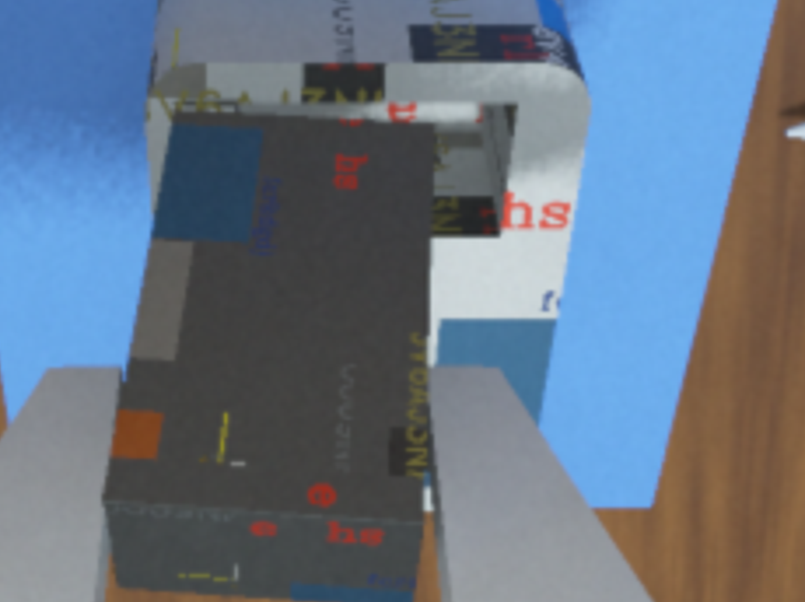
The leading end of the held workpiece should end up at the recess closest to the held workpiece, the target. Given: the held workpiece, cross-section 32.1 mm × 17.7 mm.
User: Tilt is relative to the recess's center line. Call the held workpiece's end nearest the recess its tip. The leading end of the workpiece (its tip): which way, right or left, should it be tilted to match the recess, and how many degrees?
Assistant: Left, 5.6°
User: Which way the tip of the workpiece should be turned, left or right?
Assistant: It should be turned to the left.
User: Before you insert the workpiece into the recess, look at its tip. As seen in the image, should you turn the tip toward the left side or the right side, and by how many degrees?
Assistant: The left side, 5.6 degrees
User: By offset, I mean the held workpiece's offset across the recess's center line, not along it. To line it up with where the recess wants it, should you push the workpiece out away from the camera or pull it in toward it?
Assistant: Push out
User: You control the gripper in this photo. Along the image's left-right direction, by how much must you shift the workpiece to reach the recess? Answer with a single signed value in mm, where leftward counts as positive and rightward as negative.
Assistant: -8.8 mm
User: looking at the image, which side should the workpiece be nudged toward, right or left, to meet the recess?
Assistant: right
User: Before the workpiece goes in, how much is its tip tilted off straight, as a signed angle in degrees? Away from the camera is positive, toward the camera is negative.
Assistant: -9.7°
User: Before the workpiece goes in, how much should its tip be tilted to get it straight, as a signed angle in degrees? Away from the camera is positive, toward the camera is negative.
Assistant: +9.7°
